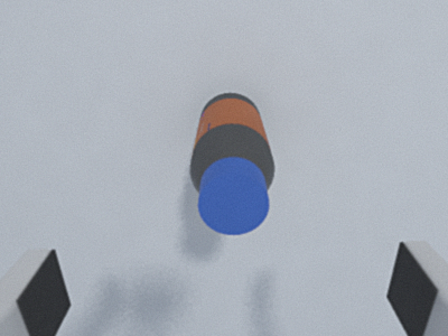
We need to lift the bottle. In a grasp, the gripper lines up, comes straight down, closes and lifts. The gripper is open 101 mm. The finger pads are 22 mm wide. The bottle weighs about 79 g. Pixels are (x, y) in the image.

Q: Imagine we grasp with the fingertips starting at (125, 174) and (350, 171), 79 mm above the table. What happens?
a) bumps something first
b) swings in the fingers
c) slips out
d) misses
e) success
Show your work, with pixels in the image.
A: Way in: clear.
The fingers overlap it by 24 mm from their tips.
Width at the pads: 33 mm
Once gripped, the pads press on it about 25° from head-on.
Weight: about 79 g
Center of mass: (231, 150), 3 mm horizontally from the middle of where it's gripped
The pads can hold that.
Answer: e
